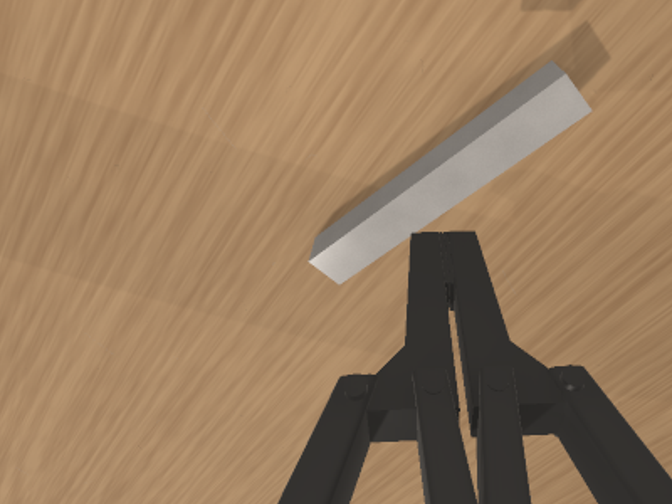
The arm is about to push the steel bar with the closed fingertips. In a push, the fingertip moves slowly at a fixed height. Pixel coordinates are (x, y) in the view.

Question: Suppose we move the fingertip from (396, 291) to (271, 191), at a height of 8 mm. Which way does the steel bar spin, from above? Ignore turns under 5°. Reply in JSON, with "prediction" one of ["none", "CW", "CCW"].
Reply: {"prediction": "CW"}

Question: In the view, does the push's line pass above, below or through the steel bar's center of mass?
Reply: Below it

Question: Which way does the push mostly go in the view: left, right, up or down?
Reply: left
